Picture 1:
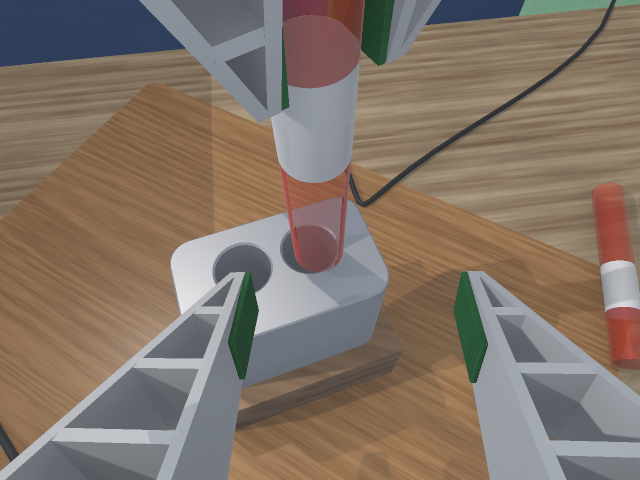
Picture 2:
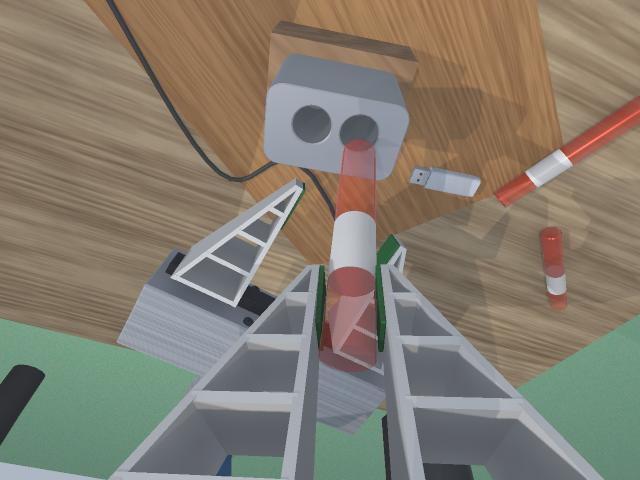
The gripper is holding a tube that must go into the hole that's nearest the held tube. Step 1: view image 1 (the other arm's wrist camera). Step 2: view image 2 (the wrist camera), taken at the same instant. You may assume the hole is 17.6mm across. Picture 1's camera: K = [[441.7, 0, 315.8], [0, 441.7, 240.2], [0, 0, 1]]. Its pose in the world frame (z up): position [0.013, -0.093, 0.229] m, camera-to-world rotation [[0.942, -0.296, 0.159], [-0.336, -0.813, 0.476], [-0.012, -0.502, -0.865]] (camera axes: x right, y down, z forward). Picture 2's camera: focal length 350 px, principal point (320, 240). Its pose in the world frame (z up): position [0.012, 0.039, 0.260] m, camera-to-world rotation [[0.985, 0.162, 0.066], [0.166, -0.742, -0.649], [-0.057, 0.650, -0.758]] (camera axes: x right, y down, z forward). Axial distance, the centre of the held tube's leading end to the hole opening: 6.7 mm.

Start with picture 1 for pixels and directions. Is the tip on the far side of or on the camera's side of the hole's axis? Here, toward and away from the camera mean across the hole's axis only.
Camera's side
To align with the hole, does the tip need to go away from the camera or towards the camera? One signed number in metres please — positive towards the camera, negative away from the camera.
-0.0049
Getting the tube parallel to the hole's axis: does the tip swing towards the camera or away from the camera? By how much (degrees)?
Towards, 5°
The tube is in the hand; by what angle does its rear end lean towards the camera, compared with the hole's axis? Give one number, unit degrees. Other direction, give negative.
+5
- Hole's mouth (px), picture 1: (309, 247)
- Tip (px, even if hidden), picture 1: (318, 250)
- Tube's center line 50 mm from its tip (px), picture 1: (314, 150)
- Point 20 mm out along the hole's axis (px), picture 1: (307, 212)
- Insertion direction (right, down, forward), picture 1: [0.01, 0.50, 0.86]
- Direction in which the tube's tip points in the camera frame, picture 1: [0.02, 0.42, 0.91]
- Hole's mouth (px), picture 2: (359, 134)
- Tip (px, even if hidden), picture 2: (359, 152)
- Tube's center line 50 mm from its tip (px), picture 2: (354, 227)
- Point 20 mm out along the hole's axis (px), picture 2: (360, 155)
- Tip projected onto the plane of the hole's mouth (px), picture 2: (358, 146)
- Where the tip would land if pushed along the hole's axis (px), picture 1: (318, 260)
